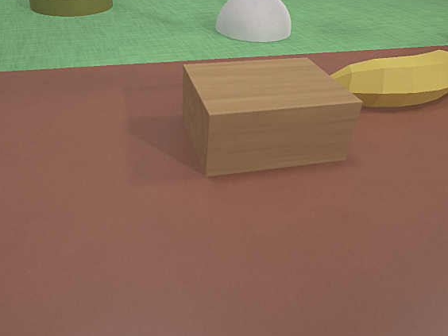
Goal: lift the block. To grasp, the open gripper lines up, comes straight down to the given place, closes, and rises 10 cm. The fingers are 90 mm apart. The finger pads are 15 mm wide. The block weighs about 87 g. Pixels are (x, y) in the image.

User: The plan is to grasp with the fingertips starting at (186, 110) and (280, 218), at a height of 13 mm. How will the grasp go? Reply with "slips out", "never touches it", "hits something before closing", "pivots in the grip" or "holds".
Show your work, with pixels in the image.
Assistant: Way in: a finger hits the block at (195, 67).
Answer: hits something before closing
